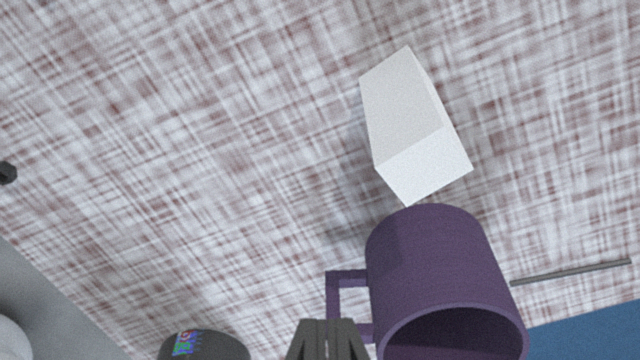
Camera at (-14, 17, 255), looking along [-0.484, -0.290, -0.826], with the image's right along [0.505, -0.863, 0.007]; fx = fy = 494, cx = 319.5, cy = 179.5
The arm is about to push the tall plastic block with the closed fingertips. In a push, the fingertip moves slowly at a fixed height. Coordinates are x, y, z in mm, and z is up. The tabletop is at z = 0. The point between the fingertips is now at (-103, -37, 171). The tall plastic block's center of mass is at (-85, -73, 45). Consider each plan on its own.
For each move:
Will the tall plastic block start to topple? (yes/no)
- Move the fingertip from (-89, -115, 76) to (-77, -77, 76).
yes
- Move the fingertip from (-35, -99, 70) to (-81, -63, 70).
yes
